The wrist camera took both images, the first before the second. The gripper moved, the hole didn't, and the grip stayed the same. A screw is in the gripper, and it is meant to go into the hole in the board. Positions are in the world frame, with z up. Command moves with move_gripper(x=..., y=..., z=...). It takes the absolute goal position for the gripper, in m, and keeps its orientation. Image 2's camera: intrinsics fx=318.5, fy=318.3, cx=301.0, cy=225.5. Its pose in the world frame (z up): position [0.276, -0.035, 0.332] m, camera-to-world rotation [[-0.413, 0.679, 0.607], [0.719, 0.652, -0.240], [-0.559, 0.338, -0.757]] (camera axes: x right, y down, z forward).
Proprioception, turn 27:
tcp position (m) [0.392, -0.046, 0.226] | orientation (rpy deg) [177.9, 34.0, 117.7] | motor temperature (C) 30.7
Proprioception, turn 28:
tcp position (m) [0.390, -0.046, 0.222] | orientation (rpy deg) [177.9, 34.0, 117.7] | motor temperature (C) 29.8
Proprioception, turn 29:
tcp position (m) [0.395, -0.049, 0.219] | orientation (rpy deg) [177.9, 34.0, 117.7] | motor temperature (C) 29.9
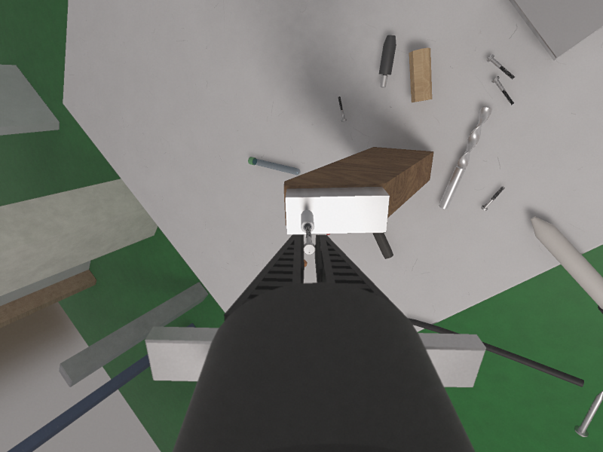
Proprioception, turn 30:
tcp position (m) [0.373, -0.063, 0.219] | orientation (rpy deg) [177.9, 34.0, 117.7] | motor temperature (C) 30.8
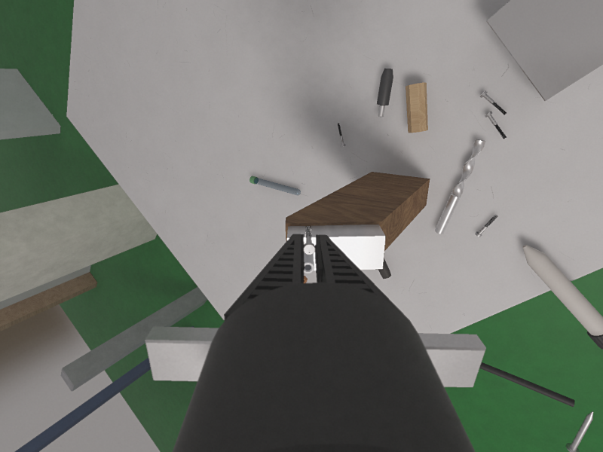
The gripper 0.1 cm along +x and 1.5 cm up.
move_gripper(x=0.374, y=-0.063, z=0.234)
